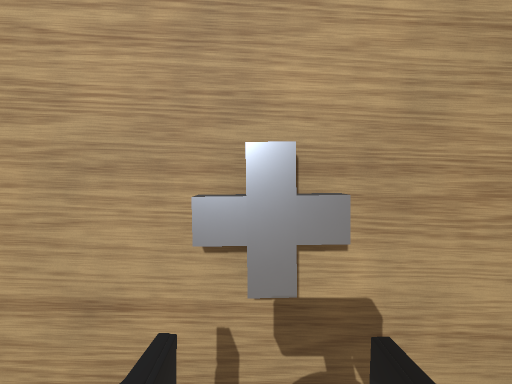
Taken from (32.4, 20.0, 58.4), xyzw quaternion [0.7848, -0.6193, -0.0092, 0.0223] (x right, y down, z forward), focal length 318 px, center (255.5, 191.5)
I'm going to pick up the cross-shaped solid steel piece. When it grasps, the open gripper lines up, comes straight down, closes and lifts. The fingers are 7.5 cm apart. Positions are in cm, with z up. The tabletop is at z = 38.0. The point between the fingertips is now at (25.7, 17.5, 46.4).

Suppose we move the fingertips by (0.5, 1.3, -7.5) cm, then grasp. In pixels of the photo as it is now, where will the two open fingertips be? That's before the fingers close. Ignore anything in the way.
(186, 278) and (307, 280)

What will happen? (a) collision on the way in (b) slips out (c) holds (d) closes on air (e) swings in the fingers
e
